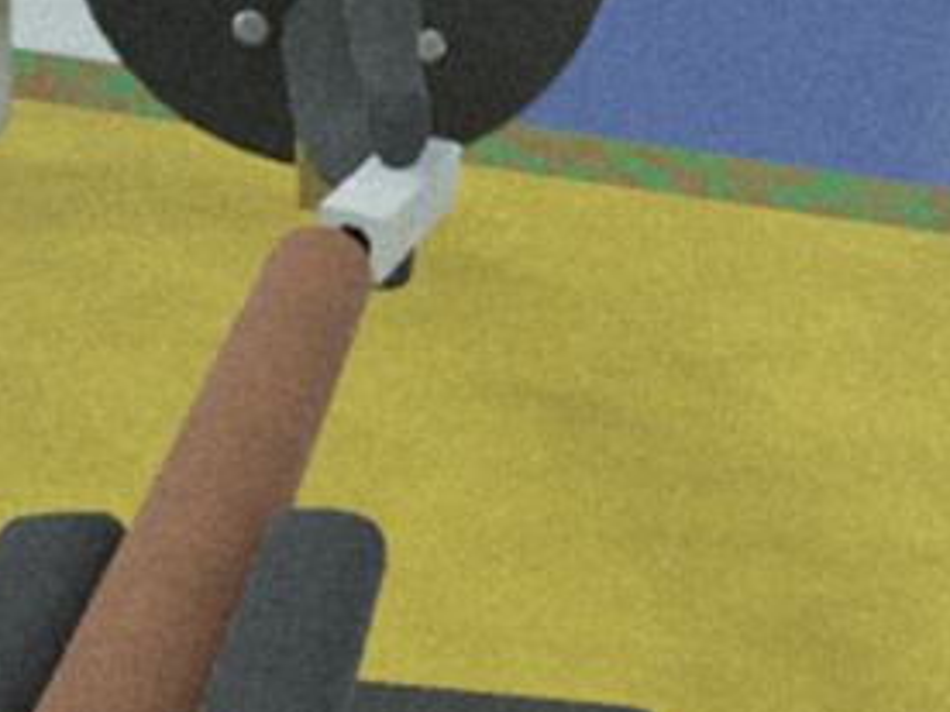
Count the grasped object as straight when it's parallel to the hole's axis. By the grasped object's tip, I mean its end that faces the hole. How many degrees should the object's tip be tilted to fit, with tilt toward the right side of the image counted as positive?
11.1°
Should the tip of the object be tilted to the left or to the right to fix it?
The tip should be tilted to the right.
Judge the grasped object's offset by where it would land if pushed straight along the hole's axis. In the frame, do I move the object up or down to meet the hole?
down
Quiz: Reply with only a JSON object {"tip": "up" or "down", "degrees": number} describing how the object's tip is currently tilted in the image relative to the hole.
{"tip": "up", "degrees": 1.7}
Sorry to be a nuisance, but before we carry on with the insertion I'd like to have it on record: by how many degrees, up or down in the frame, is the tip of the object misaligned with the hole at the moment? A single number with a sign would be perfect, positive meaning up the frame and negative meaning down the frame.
+1.7°
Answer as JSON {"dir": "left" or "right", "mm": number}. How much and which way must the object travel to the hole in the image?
{"dir": "left", "mm": 2.8}
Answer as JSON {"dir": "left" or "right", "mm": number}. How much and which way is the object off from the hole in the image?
{"dir": "right", "mm": 2.8}
